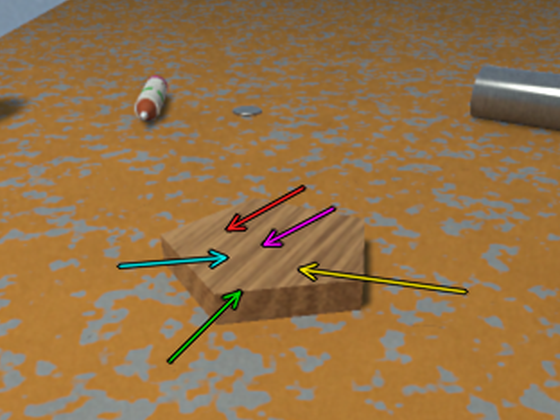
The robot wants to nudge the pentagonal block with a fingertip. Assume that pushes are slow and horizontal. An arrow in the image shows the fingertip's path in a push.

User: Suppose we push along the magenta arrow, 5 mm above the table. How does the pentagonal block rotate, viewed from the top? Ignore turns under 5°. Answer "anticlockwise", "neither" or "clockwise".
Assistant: anticlockwise
